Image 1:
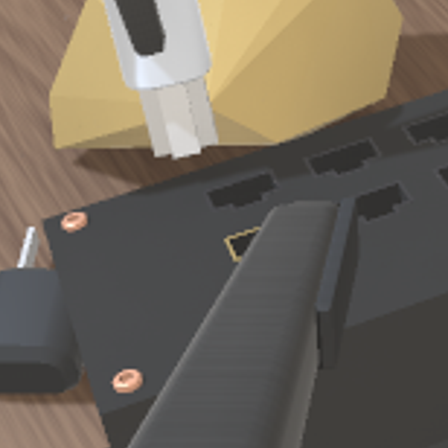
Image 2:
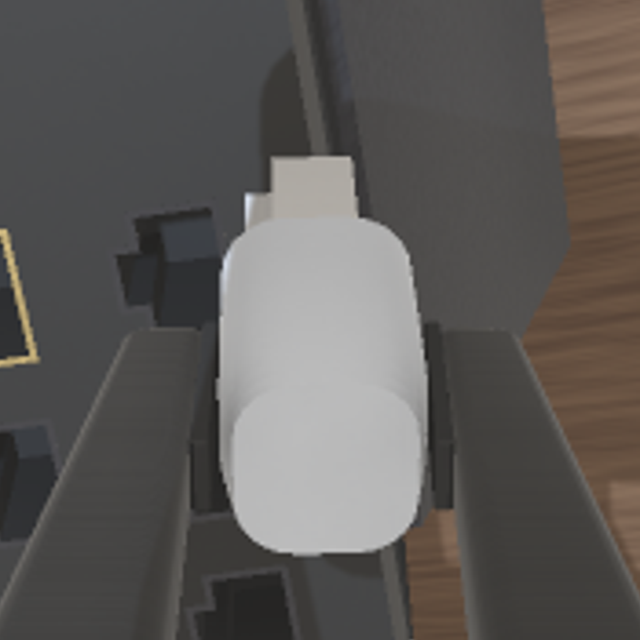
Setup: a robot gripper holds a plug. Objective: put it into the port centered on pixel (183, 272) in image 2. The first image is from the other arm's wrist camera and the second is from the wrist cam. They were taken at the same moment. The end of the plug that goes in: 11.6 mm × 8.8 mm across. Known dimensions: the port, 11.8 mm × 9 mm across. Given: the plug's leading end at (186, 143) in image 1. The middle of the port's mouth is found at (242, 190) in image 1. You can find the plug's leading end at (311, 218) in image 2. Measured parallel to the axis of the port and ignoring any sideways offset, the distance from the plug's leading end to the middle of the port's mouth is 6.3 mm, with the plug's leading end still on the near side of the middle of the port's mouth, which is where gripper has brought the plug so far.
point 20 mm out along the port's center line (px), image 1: (216, 94)
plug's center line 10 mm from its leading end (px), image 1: (174, 95)
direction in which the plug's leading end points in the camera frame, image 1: [0.13, 0.89, 0.44]
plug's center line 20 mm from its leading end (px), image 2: (318, 336)
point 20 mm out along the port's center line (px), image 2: (171, 383)
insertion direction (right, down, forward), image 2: [-0.01, -0.40, 0.91]
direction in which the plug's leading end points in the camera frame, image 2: [-0.03, -0.43, 0.90]
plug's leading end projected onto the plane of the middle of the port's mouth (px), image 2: (310, 187)
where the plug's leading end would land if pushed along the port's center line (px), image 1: (194, 172)
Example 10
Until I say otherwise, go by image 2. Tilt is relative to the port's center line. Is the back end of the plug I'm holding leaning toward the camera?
No.
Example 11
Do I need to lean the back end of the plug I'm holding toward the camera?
Yes.
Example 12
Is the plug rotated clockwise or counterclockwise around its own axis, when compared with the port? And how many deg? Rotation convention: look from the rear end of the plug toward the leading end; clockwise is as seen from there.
9° clockwise
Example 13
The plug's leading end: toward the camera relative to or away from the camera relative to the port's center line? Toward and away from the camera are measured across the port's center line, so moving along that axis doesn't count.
toward
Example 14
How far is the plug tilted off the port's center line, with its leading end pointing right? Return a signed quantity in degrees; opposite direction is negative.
-1
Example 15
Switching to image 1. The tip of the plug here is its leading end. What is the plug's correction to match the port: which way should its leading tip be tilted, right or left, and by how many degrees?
Right, 2 degrees
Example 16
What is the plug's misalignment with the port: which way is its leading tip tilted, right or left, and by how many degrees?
Left, 2 degrees
